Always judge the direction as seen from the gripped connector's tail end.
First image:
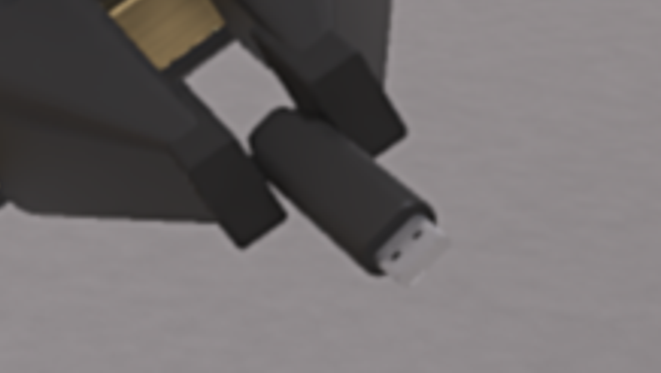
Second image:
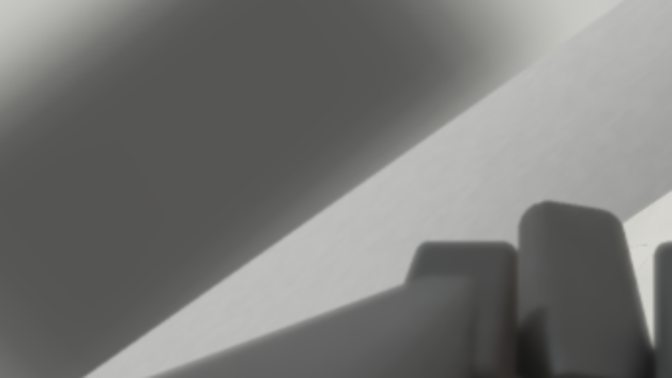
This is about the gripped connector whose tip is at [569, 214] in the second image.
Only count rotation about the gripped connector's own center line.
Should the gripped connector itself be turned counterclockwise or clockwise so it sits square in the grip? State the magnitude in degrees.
10° counterclockwise
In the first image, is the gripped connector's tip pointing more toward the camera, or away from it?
Toward
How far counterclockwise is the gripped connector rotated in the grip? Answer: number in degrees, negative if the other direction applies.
-10
